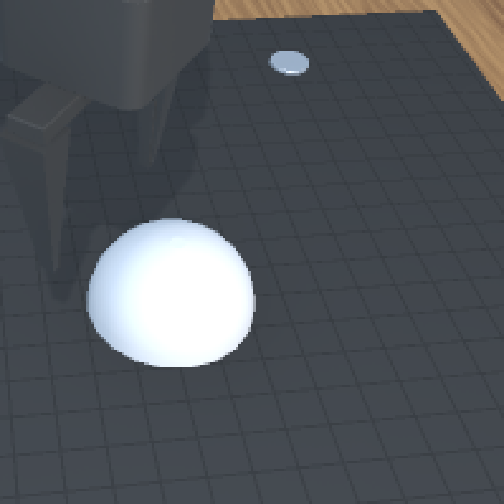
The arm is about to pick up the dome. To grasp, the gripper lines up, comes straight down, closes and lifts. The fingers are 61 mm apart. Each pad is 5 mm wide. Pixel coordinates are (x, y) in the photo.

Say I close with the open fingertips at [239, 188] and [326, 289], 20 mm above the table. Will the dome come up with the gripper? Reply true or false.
false
